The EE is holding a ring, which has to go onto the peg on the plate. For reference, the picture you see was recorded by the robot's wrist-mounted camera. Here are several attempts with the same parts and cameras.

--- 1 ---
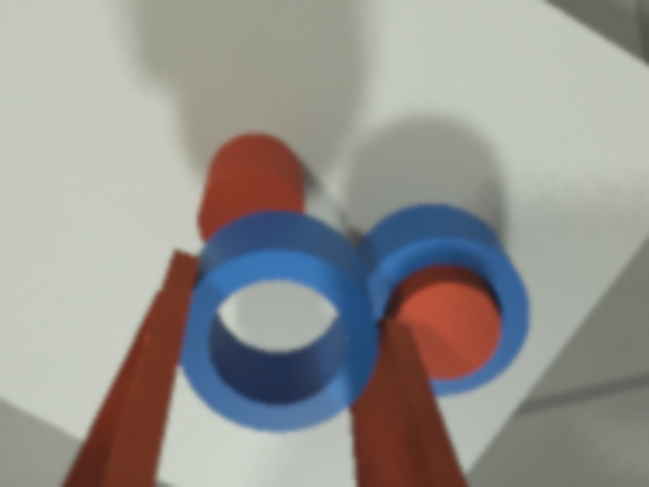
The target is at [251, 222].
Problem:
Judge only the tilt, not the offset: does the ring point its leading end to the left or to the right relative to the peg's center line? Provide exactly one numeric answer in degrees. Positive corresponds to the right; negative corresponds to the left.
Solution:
0
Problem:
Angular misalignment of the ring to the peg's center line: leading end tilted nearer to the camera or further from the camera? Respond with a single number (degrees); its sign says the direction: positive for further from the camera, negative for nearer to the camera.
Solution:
0
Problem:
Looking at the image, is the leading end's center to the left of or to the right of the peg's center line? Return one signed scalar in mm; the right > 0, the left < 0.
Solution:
5
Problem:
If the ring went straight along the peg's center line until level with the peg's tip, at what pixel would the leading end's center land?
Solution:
[277, 294]
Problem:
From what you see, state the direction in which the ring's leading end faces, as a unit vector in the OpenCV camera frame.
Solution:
[0.03, -0.31, 0.95]
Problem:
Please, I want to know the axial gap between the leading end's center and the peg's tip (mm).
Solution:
0 mm

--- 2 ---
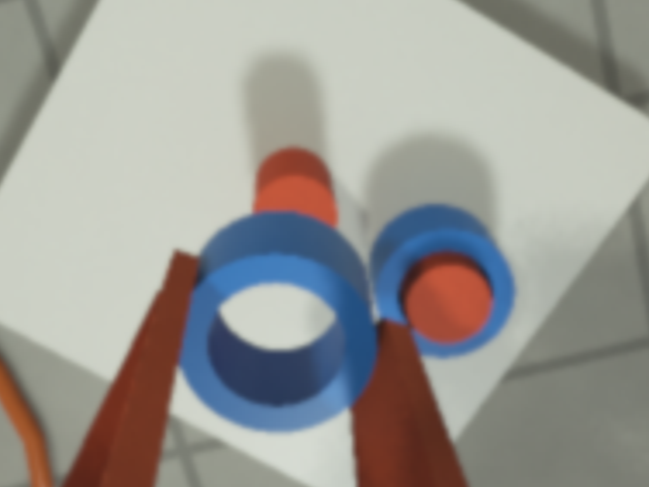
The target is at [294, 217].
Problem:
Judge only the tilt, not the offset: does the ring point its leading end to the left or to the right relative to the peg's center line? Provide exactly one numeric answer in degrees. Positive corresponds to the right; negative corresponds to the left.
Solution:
2
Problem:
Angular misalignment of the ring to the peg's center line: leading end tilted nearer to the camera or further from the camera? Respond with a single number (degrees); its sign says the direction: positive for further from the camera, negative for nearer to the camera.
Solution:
-3
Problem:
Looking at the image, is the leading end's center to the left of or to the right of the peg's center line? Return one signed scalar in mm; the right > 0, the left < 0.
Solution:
-3
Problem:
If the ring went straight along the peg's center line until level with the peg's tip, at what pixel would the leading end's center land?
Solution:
[278, 212]
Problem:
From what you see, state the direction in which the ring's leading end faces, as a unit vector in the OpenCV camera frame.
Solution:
[0.05, -0.34, 0.94]
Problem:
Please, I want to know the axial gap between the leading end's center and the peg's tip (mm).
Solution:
40 mm

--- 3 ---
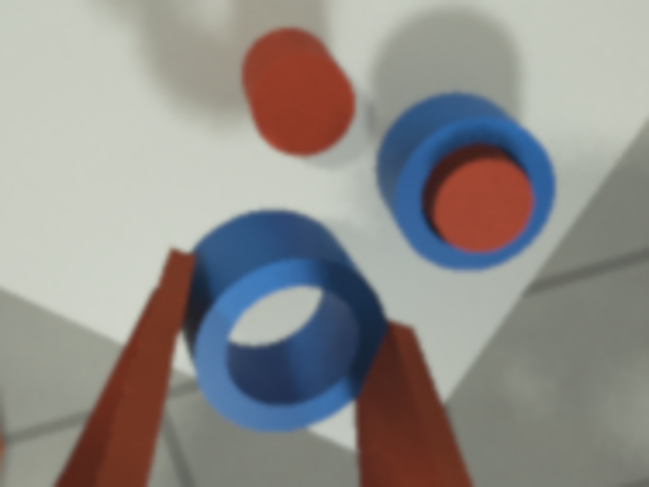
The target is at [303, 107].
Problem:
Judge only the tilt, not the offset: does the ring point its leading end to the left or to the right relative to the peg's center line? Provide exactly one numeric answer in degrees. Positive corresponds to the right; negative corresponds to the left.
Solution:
-8
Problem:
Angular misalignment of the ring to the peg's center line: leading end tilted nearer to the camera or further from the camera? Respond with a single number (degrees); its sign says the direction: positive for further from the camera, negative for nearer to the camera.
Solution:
-6
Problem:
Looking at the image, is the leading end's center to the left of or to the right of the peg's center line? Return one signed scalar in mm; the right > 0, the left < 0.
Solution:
-15
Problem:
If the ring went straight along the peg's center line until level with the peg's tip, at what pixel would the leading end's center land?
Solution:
[256, 258]
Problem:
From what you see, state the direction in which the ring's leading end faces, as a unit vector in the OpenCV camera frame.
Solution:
[-0.24, -0.38, 0.89]
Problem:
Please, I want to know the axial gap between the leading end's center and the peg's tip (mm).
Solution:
12 mm

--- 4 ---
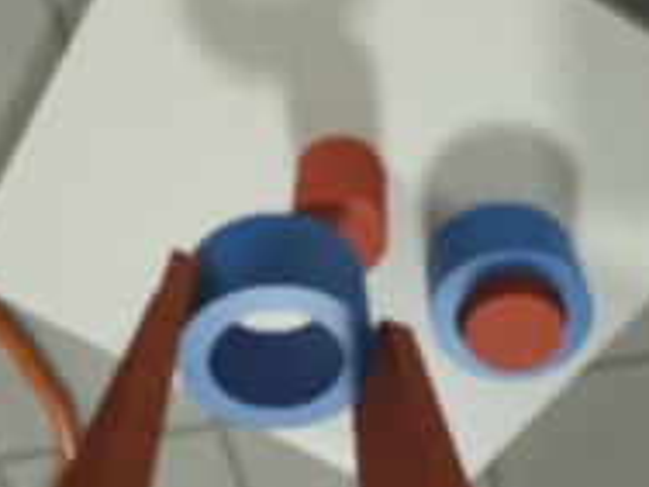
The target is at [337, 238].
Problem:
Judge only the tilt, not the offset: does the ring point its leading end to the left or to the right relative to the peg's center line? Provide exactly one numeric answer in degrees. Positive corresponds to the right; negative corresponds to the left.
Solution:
-6
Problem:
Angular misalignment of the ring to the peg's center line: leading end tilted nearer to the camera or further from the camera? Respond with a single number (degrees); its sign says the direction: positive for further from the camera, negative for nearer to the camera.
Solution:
-6
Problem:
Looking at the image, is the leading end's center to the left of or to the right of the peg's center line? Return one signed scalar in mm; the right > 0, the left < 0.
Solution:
-10
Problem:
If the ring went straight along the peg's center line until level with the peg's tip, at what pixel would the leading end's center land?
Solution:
[279, 237]
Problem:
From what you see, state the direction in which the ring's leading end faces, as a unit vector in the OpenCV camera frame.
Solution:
[-0.01, -0.57, 0.82]
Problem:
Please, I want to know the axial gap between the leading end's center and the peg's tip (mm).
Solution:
14 mm

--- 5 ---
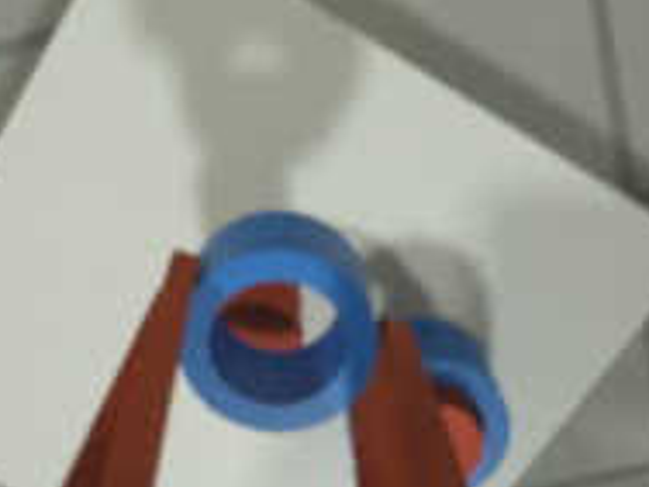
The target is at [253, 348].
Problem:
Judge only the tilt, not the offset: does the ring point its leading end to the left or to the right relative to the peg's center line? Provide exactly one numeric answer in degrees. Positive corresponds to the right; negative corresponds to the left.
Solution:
0
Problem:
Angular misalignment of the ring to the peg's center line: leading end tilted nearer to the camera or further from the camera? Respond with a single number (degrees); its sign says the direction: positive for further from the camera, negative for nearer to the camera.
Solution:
0
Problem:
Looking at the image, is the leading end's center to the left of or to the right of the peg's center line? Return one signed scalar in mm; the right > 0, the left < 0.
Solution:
4
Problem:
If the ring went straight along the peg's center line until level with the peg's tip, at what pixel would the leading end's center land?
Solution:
[277, 282]
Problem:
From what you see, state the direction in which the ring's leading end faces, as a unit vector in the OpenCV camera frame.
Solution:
[0.03, -0.31, 0.95]
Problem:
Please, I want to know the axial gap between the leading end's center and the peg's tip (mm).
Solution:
5 mm
